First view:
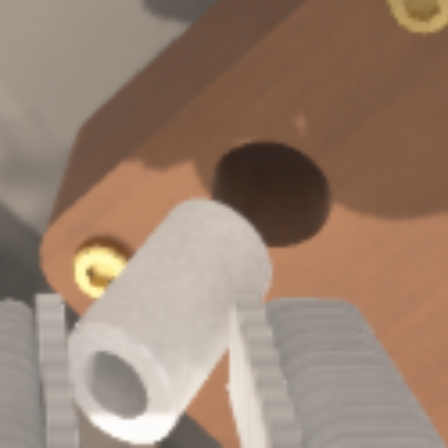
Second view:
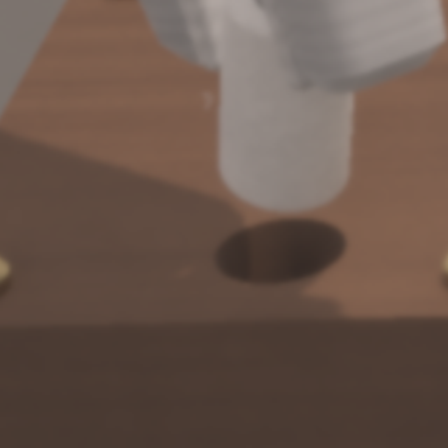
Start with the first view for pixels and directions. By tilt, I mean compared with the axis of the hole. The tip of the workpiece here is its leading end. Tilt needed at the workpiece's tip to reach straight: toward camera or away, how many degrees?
Away, 3°

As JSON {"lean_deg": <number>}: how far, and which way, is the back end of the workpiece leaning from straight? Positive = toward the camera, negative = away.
{"lean_deg": -3}

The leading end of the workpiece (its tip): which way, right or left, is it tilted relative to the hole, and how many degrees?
Right, 20°

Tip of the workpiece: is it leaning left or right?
Right.

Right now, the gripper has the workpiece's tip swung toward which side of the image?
Right

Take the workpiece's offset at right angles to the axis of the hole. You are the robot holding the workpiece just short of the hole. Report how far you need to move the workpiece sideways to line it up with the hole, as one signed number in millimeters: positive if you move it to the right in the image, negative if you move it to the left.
+4 mm

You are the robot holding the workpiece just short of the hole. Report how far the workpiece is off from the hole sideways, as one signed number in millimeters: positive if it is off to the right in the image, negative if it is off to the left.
-4 mm
